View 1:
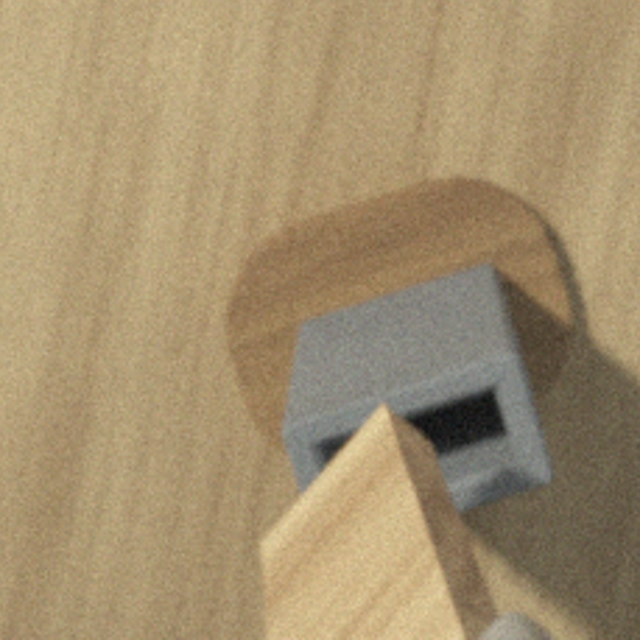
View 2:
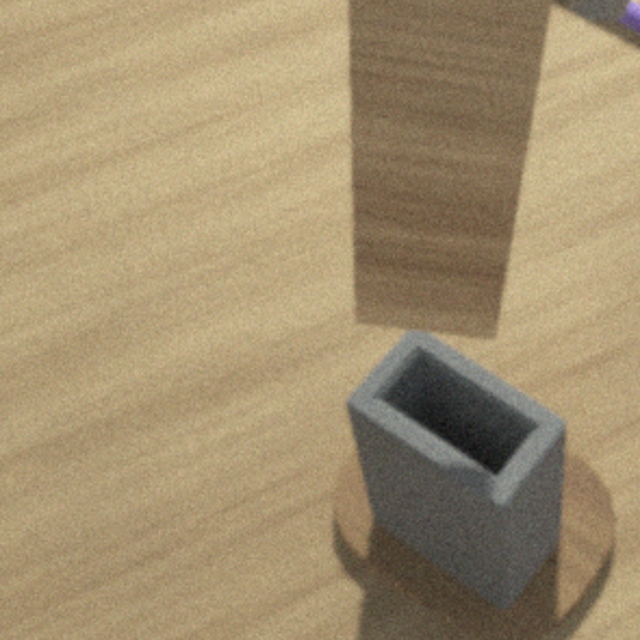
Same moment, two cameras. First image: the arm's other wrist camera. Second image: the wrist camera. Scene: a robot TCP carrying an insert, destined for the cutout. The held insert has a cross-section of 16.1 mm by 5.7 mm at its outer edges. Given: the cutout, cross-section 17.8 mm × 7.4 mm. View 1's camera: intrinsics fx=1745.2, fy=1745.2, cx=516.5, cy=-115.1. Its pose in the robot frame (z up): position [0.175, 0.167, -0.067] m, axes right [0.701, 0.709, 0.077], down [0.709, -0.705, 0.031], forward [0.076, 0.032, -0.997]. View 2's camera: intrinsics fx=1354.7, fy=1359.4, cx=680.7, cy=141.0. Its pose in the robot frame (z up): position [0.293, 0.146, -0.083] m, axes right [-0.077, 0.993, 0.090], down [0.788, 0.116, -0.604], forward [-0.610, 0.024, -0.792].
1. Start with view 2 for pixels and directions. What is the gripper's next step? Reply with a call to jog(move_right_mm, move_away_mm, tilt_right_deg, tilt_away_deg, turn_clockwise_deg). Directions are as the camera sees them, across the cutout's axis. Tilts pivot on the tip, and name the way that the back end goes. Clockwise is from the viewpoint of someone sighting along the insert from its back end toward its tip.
jog(2.0, -6.8, -5, 3, 30)
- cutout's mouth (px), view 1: [419, 455]
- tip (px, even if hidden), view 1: [345, 490]
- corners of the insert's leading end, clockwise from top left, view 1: [383, 414], [415, 442], [307, 566], [274, 538]
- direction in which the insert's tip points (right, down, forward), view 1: [-0.17, 0.01, 0.99]
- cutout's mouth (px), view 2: [456, 412]
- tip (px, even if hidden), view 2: [429, 313]
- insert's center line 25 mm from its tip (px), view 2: [437, 200]
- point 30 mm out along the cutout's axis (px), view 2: [444, 282]
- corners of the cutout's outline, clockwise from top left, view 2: [417, 352], [533, 427], [496, 475], [379, 396]
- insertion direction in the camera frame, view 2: [-0.09, 0.60, 0.79]
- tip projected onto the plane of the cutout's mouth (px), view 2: [434, 364]
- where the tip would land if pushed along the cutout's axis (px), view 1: [348, 441]

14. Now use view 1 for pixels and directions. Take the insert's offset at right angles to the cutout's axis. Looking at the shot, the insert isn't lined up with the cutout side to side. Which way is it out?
Left

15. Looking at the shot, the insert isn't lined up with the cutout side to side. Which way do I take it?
Right

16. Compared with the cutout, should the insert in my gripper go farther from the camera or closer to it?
It should go farther from the camera.

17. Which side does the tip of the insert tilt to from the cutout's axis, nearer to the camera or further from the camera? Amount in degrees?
2.6° further

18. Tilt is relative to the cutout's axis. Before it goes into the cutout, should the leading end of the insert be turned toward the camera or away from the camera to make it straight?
toward
